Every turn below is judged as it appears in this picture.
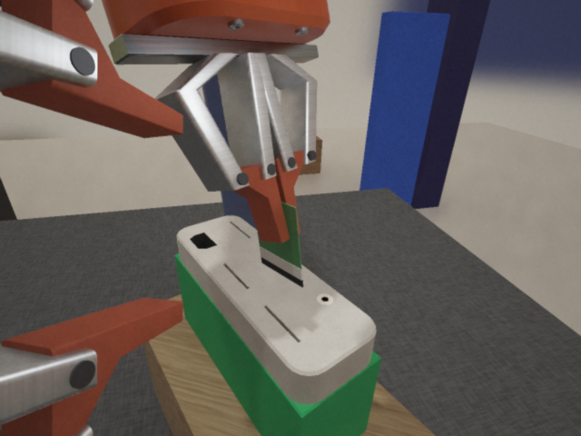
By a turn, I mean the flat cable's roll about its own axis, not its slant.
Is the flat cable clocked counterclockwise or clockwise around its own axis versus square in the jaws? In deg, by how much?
Clockwise, 9 deg
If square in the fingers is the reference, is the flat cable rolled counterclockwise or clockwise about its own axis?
Clockwise
